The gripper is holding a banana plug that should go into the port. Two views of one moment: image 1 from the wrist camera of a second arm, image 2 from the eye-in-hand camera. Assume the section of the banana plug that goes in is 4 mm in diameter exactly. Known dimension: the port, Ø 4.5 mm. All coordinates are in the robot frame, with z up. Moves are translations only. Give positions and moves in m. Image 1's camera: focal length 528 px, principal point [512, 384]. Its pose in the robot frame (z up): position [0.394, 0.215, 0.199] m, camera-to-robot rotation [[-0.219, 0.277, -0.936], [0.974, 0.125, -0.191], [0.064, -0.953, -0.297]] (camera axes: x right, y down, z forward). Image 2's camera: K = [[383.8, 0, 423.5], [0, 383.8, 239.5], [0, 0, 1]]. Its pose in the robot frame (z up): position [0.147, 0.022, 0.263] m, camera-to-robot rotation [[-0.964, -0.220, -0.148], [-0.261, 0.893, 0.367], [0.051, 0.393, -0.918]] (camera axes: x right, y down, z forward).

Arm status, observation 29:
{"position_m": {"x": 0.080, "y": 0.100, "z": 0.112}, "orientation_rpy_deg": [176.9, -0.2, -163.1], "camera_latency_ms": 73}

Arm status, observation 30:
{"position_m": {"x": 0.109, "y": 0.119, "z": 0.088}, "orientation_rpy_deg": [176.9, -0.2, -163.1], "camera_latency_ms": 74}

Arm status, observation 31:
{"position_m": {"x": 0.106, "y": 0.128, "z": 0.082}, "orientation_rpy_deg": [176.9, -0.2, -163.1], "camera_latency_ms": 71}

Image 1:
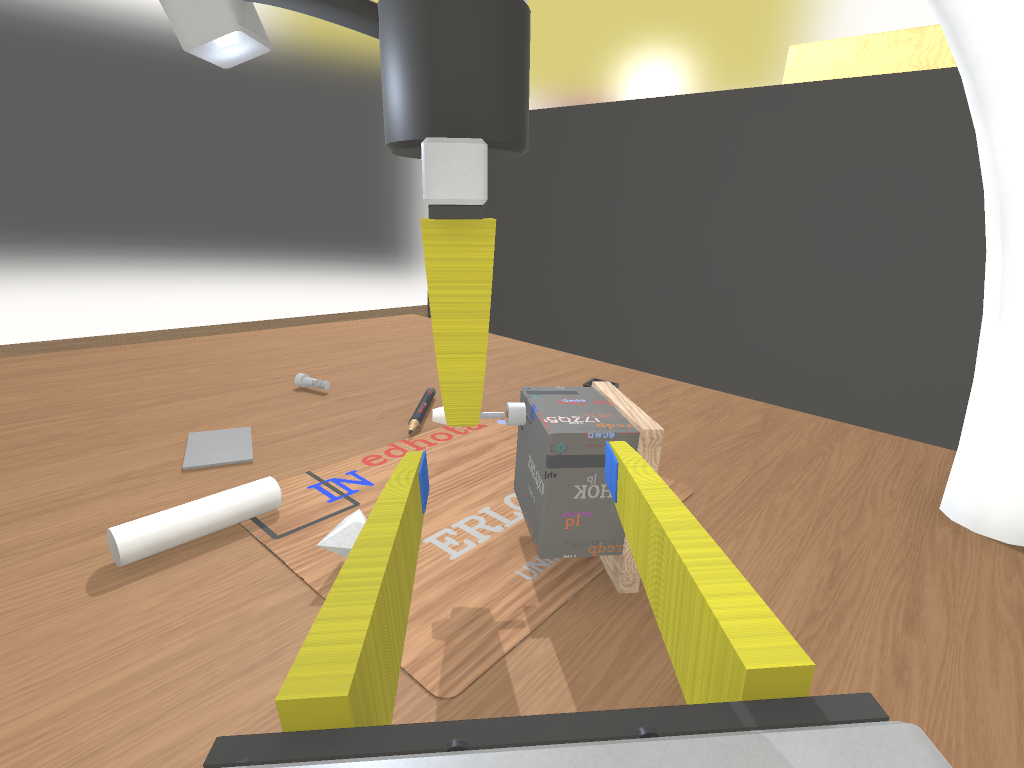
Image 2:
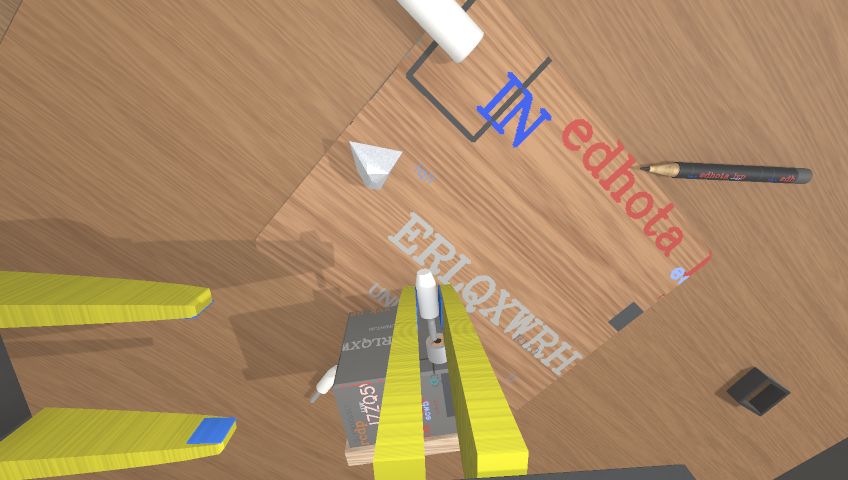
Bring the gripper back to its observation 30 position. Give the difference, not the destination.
{"x": 0.003, "y": -0.009, "z": 0.006}
